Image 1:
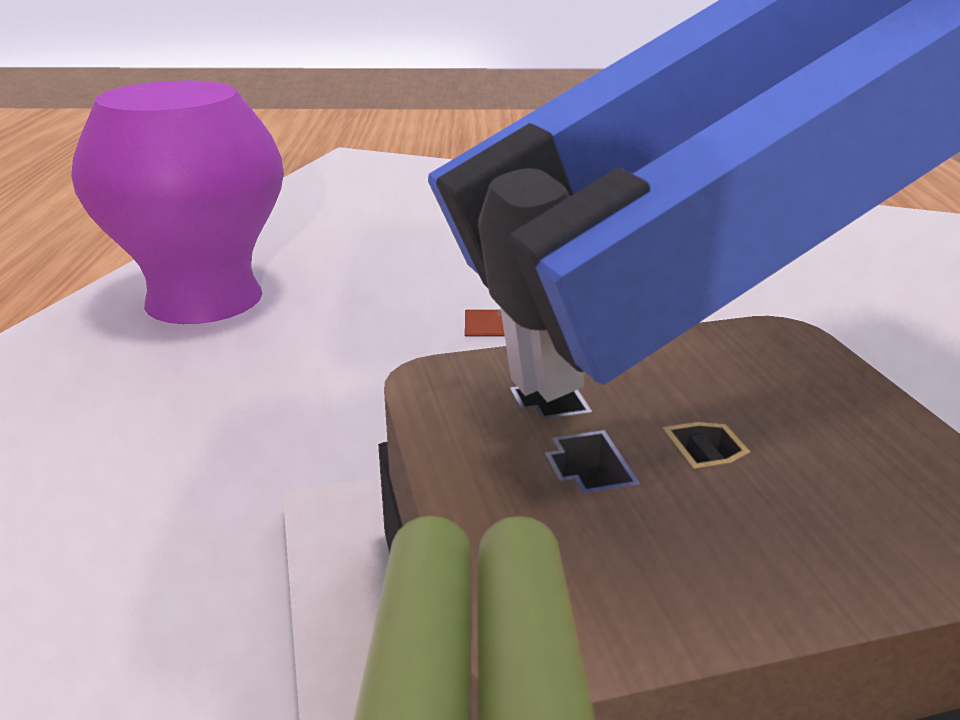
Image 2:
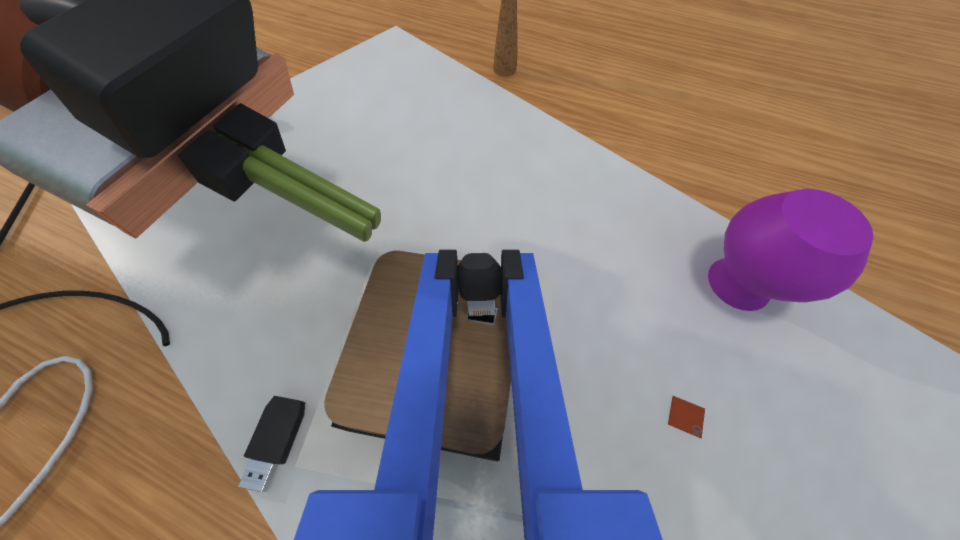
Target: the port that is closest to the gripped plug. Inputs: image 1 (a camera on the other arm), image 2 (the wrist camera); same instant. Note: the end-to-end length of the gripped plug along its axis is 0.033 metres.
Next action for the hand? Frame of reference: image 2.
Tilt the gripped plug's upper end 4° right and 10° toward the camera, pivoting on its lower end. Turn it 10° clockwise, as seen from its upper end. Move the gripped plug 1.0 mm toward the camera. Then slide it straight in.
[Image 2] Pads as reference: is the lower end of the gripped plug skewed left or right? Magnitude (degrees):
Right, 3°
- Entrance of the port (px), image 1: (553, 393)
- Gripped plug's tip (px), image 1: (548, 376)
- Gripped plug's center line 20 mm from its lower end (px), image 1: (536, 270)
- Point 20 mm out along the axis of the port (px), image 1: (559, 281)
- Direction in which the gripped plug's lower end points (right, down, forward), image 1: [0.14, 0.79, 0.60]
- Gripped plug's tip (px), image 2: (482, 309)
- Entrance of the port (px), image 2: (481, 314)
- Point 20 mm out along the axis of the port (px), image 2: (481, 295)
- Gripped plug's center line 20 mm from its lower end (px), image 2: (479, 282)
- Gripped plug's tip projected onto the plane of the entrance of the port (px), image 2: (482, 312)
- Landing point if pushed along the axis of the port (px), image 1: (547, 394)
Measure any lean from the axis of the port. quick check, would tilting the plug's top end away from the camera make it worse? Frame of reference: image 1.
no
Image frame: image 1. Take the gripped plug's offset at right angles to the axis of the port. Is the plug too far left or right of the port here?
left
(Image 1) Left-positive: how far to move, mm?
-0.9 mm
